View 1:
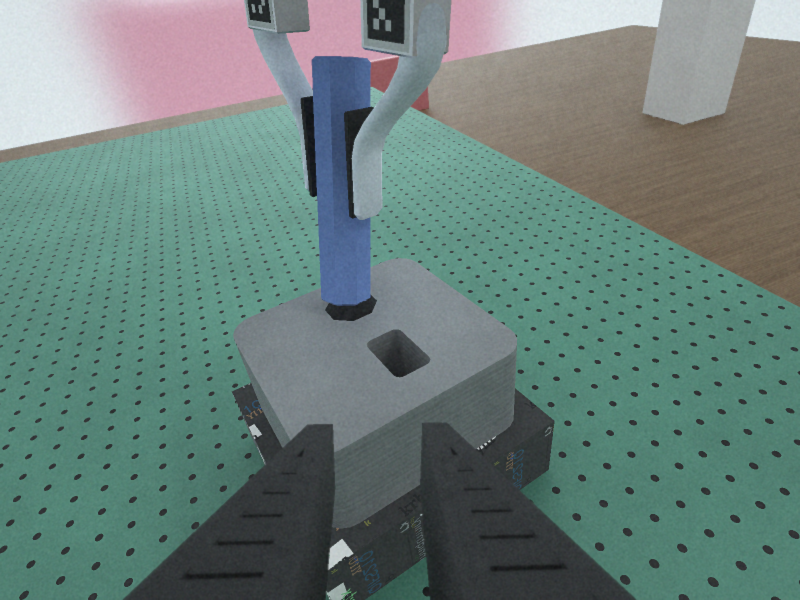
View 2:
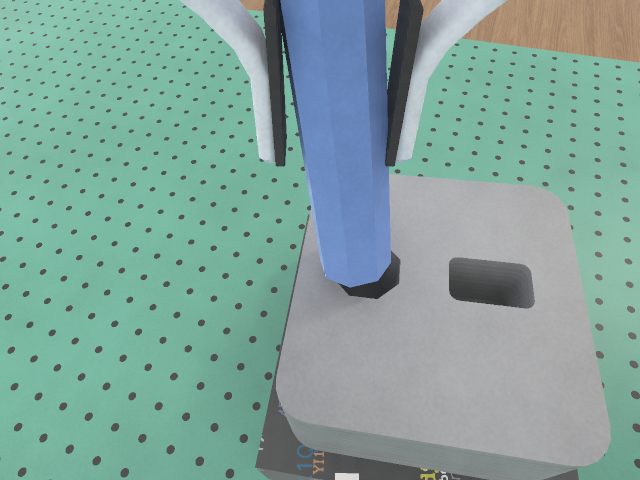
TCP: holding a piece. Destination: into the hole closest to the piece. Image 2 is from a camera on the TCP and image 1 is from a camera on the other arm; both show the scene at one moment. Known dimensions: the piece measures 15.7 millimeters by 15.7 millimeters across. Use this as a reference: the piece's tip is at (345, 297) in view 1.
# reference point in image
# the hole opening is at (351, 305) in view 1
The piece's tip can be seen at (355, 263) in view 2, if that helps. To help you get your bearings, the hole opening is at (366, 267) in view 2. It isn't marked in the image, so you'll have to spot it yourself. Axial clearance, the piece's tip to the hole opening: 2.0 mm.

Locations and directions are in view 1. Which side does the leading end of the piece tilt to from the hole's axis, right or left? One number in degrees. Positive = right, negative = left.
-10
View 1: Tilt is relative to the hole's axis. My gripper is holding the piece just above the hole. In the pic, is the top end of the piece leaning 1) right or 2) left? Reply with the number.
1
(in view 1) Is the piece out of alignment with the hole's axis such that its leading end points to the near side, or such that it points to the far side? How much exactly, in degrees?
near side, 11 deg
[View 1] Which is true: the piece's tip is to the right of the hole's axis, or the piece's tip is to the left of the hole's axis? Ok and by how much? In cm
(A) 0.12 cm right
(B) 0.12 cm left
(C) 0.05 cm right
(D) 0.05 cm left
B
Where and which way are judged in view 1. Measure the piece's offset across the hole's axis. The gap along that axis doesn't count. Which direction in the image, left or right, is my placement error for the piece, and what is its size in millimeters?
Left, 1.2 mm
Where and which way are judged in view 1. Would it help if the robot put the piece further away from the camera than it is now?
No
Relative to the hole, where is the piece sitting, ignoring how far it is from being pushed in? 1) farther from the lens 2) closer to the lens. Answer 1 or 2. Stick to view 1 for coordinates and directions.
1
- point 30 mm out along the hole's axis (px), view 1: (334, 223)
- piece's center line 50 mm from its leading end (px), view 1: (342, 137)
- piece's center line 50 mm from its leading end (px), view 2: (334, 53)
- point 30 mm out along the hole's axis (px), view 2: (373, 187)
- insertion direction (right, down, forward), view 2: [0.06, 0.57, 0.82]
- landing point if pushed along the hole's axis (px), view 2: (354, 267)
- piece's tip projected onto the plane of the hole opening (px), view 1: (346, 301)
